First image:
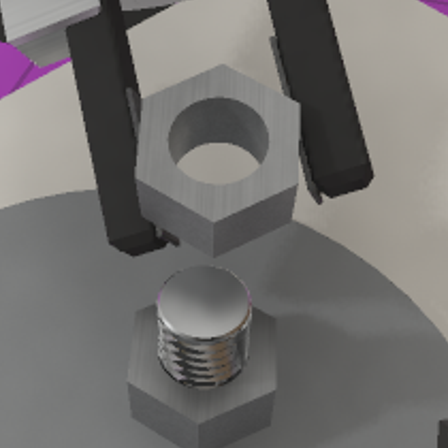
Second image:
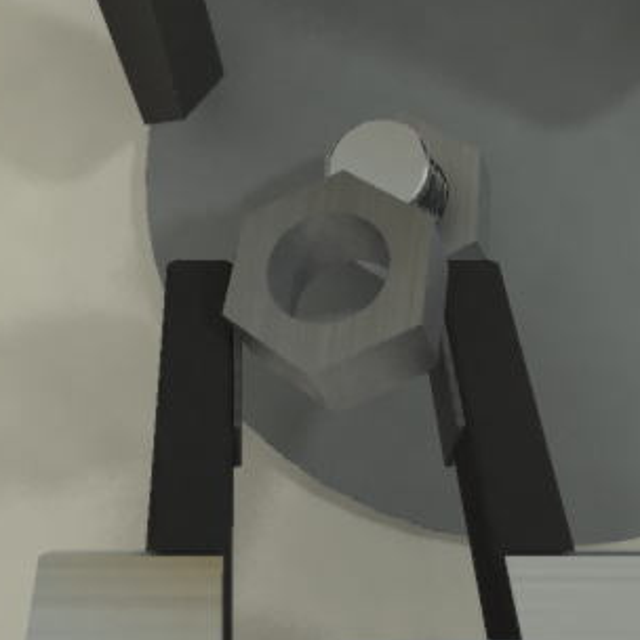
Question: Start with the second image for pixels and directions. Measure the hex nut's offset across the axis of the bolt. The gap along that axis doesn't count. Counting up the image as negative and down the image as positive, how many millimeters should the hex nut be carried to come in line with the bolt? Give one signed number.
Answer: -22.7 mm

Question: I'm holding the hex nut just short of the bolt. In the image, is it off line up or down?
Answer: down

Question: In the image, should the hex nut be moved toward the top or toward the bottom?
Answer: Top

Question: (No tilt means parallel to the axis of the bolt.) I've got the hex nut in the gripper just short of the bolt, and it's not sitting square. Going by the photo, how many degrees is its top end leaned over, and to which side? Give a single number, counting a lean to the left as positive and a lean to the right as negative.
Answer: -2.0°

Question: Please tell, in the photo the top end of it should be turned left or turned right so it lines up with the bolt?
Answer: left

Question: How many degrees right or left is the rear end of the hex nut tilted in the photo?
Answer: 2.0° right.

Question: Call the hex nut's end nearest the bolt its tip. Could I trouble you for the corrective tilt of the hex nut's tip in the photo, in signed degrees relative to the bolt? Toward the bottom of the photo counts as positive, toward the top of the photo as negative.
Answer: -14.3°

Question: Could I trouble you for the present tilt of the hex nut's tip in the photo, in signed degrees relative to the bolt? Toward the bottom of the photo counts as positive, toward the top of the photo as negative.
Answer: +14.3°

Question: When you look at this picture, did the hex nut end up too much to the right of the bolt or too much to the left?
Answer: left
